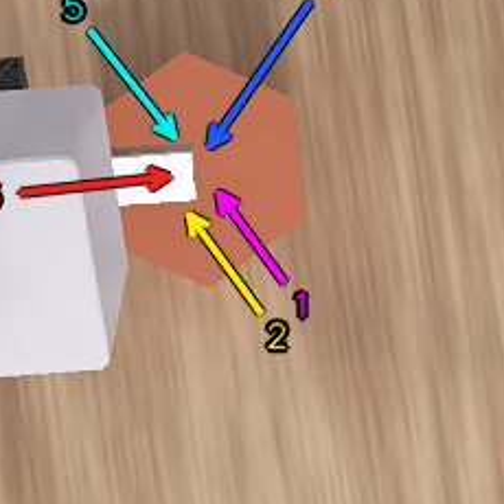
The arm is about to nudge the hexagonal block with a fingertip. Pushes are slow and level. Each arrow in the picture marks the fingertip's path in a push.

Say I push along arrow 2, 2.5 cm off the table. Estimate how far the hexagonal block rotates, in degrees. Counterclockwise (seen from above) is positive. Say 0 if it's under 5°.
-18
